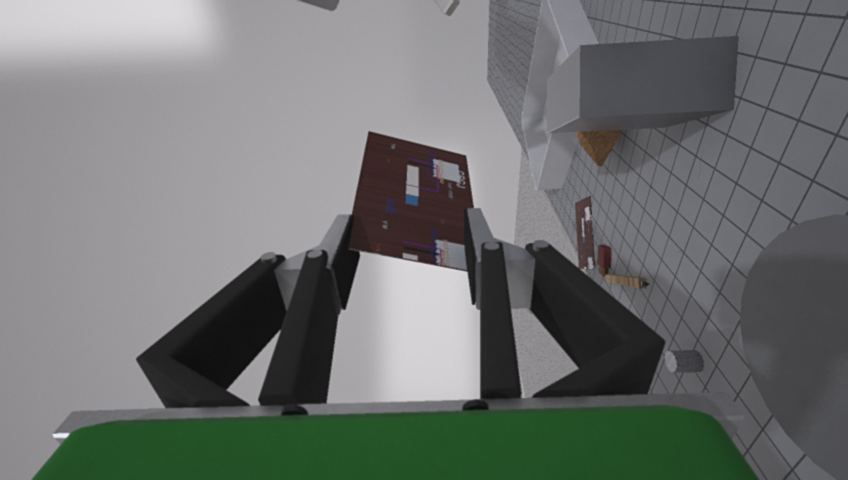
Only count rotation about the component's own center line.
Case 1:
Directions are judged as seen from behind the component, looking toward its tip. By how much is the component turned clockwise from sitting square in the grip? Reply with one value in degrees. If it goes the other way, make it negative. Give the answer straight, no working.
+19

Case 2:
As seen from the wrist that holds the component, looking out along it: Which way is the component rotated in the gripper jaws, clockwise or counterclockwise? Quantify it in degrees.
clockwise, 19 deg

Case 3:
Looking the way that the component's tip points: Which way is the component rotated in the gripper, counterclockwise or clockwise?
clockwise

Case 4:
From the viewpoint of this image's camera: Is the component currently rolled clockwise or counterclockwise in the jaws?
clockwise

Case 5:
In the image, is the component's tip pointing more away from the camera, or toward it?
away
